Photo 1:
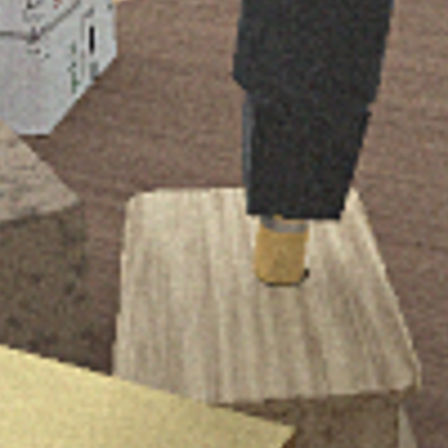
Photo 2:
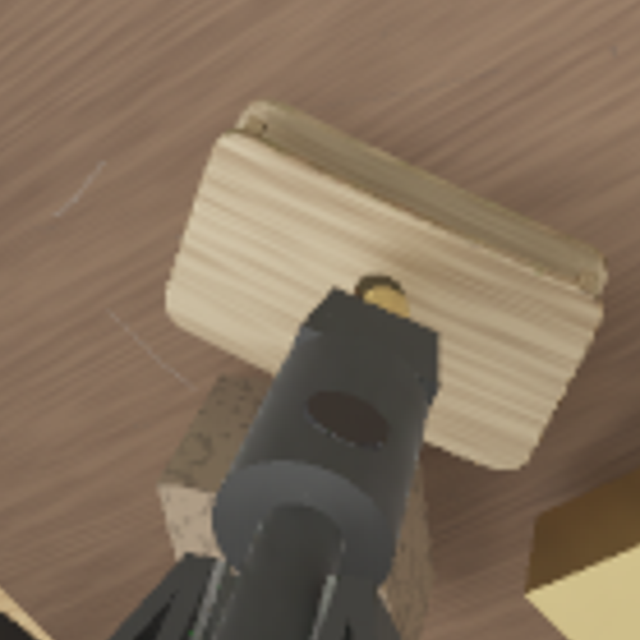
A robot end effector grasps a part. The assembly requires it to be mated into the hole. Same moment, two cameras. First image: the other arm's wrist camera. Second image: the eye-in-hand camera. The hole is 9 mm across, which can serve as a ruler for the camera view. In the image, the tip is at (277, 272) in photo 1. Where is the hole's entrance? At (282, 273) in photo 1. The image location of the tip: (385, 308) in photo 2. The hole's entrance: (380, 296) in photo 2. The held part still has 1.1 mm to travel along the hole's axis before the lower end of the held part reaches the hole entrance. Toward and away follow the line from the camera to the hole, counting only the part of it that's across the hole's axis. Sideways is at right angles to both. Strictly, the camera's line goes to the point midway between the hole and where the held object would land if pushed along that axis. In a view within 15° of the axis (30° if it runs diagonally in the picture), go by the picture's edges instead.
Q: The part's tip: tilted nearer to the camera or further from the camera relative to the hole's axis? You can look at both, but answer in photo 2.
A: Further
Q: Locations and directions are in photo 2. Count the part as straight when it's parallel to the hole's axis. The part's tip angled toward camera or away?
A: away
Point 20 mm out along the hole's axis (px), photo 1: (282, 159)
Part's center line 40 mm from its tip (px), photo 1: (312, 36)
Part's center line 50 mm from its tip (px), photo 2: (328, 464)
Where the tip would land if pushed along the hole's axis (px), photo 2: (387, 305)
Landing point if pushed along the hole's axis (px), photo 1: (277, 278)
